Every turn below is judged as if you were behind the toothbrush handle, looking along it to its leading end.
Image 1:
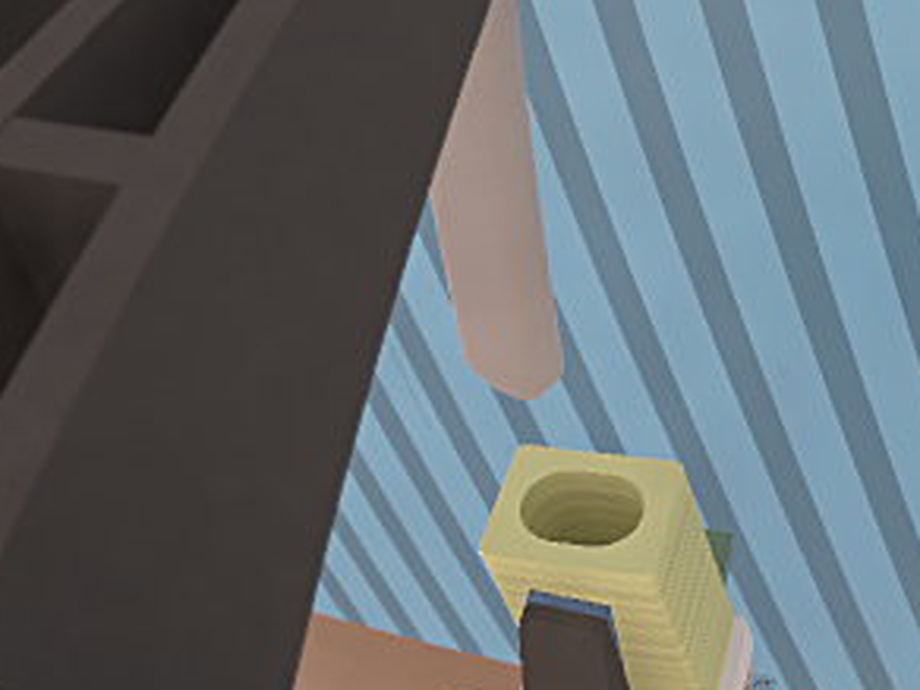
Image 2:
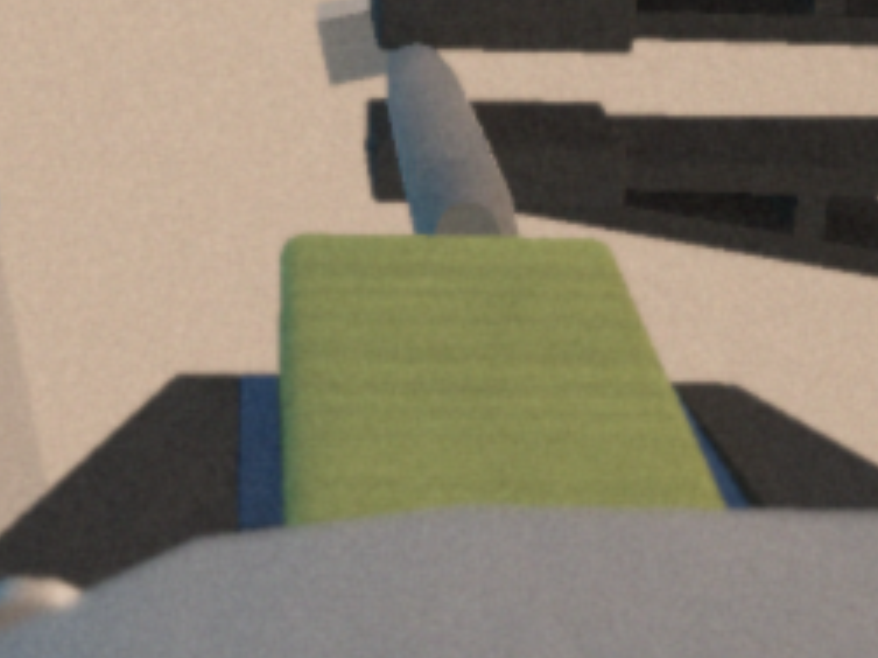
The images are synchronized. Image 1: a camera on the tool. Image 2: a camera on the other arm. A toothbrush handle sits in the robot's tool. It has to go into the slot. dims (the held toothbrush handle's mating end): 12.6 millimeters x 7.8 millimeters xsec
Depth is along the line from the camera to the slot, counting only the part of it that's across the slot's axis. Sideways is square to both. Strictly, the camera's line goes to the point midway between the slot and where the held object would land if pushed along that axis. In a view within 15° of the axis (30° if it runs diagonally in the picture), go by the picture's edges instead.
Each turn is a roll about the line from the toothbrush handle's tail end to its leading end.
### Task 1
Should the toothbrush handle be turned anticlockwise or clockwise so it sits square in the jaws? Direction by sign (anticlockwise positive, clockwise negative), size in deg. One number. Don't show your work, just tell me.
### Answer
14

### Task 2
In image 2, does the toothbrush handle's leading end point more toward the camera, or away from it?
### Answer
Toward

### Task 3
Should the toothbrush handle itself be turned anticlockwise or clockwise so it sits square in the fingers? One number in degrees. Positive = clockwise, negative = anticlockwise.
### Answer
-14
